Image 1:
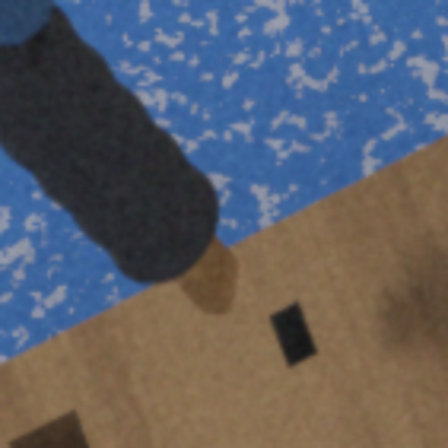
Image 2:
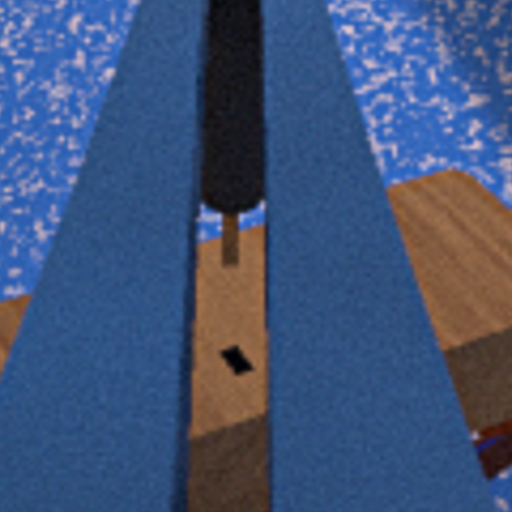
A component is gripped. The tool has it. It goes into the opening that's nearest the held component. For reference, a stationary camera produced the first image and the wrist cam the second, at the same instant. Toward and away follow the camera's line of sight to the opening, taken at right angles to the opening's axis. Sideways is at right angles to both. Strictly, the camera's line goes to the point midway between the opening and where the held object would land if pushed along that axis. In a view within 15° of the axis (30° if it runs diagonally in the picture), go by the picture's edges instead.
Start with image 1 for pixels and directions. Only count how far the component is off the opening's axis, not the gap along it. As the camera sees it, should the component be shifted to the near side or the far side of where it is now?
the far side

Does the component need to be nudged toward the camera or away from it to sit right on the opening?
Away from it

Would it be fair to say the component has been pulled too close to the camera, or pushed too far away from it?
pulled

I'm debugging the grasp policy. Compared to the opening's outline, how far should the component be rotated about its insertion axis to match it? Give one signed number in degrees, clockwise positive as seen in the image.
-27°

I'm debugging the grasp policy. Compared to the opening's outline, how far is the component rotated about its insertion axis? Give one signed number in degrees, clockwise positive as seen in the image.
27°

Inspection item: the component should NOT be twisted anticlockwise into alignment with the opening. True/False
False

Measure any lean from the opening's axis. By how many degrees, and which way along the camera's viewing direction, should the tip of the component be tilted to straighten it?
2° away from the camera

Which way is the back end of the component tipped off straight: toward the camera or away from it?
The back end is tipped away from the camera.
